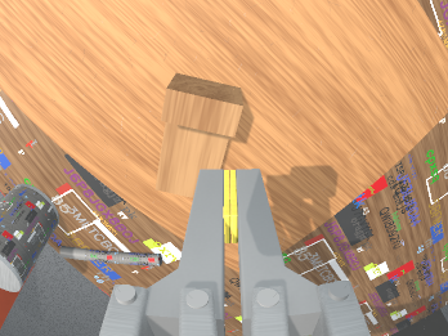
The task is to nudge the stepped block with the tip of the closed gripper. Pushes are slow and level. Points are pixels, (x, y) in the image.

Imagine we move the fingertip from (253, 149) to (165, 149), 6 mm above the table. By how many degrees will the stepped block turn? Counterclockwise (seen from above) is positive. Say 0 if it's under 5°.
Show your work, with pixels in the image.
In the image, it goes mostly left.
The center of mass is at (197, 128). Projected to the push's height, it's at (198, 124).
The push's line passes below the center of mass.
Pushing left, below the center of mass, turns it clockwise.
Answer: -52
